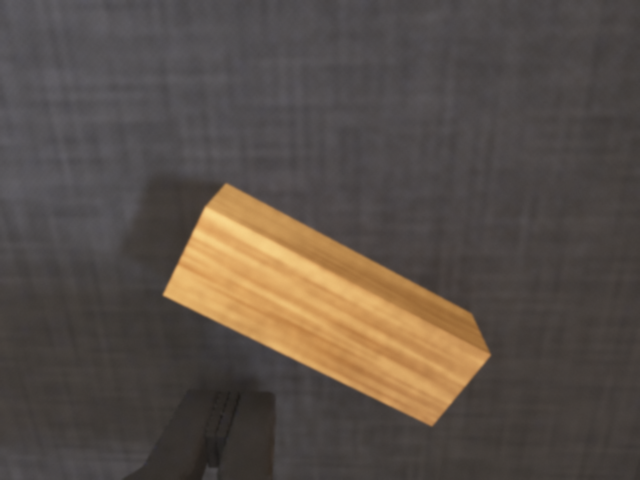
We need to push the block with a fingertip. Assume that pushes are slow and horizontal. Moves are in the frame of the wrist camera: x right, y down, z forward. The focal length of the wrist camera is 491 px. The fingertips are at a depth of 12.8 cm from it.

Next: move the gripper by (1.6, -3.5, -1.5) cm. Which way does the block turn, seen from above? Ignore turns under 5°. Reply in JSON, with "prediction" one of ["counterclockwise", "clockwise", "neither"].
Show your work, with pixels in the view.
The push goes from (231, 406) to (290, 276).
In the view, it goes mostly up.
The center of mass is at (329, 305). Projected to the push's height, it's at (329, 298).
The push's line passes left of the center of mass.
Pushing up, left of the center of mass, turns it clockwise.
Answer: {"prediction": "clockwise"}
